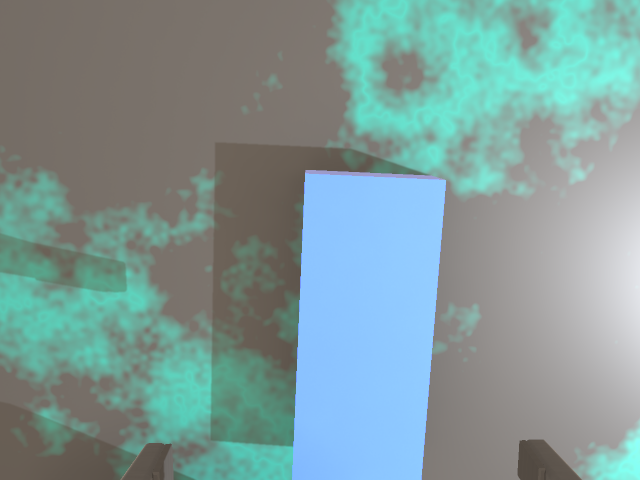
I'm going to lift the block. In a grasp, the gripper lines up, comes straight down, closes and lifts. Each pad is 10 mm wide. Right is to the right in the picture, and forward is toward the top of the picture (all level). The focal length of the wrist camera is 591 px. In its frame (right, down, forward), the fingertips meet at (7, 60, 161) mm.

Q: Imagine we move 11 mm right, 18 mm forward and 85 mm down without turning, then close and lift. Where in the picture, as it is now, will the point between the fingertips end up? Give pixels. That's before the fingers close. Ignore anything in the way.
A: (361, 307)

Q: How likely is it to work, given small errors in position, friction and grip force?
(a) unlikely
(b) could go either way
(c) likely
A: c

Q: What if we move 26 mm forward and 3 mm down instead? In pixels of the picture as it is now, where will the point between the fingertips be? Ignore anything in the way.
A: (346, 366)

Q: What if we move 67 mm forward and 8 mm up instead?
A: (350, 219)

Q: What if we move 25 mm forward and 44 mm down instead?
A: (338, 322)
